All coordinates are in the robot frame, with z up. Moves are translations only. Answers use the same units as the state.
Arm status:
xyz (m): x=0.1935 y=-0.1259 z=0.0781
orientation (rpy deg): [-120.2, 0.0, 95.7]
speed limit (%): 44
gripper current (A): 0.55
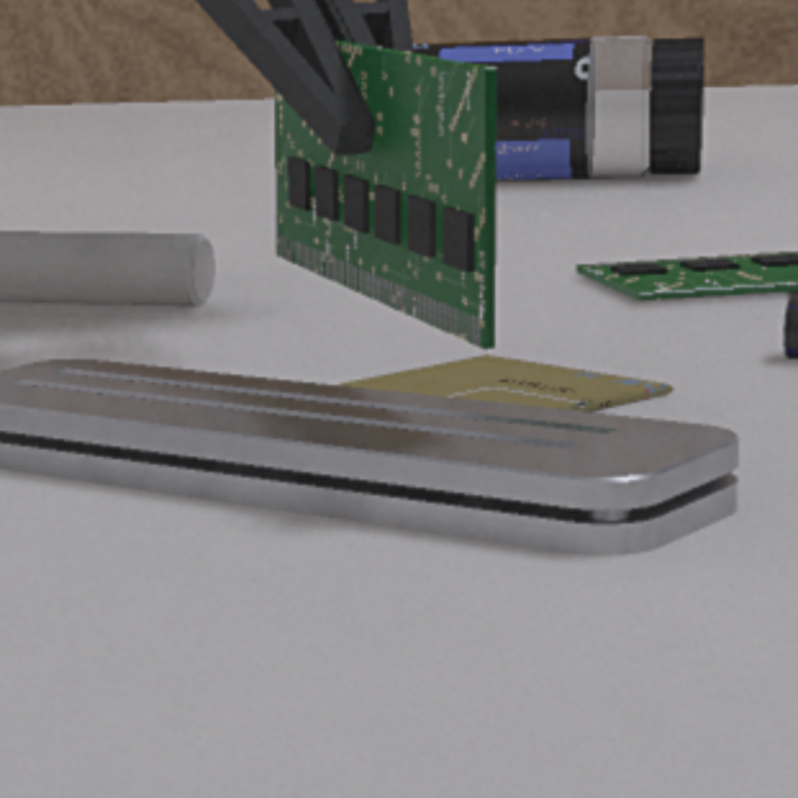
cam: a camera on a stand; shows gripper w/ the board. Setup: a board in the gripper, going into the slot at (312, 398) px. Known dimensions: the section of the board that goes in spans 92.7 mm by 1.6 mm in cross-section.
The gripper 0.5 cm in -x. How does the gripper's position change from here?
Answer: x=-0.0050 y=0.0000 z=0.0000
